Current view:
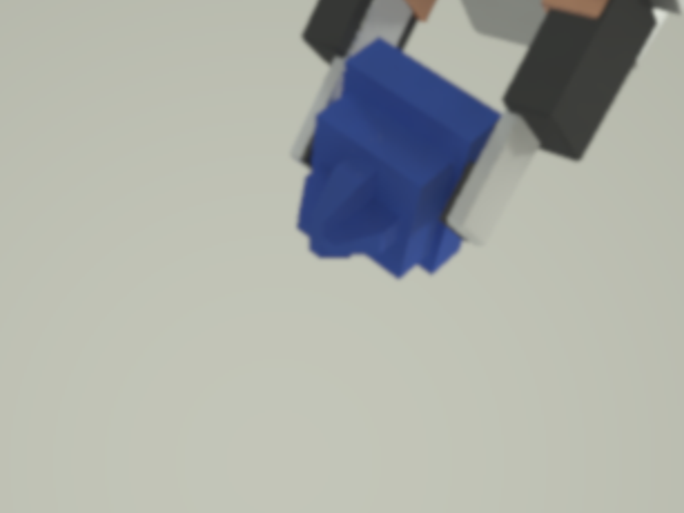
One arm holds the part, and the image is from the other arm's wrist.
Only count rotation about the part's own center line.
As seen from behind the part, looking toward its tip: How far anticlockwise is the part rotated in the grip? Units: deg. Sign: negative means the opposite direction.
15
